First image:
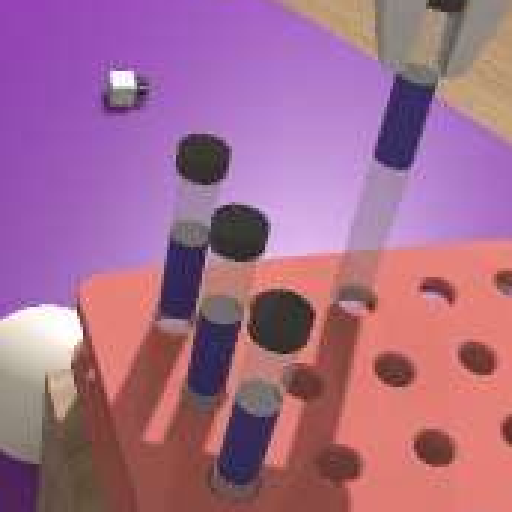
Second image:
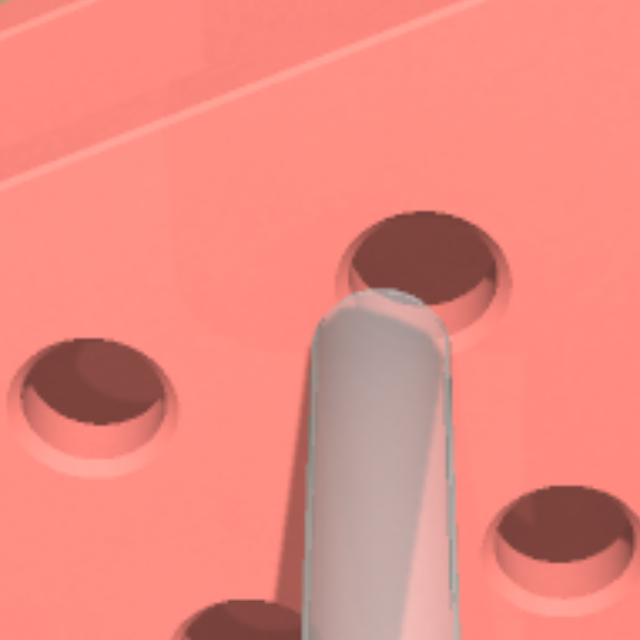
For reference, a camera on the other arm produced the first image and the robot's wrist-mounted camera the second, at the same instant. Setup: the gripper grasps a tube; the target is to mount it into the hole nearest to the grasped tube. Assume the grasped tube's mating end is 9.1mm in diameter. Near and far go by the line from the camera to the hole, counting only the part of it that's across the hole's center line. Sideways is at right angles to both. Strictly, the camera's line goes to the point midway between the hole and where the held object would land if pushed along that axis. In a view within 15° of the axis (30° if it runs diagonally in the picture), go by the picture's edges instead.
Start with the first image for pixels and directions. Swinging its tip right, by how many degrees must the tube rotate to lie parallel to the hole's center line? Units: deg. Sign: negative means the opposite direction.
0

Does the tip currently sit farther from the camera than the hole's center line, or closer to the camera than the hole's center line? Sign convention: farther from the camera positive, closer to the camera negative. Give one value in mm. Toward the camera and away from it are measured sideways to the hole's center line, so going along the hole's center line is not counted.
-3

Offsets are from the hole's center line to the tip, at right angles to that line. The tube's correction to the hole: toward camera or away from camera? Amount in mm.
Away from camera, 3 mm.
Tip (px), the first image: (348,299)
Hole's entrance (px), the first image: (357,299)
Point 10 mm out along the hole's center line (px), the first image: (367,270)
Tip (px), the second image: (380,340)
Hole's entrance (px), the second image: (423,286)
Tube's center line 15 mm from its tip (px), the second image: (380,482)
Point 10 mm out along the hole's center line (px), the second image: (425,375)
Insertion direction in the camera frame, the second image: [0.00, -0.49, 0.87]
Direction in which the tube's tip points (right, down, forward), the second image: [0.00, -0.49, 0.87]
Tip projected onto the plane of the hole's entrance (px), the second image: (380,323)
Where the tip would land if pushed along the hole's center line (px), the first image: (346,305)

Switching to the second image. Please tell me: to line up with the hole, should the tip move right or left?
Right
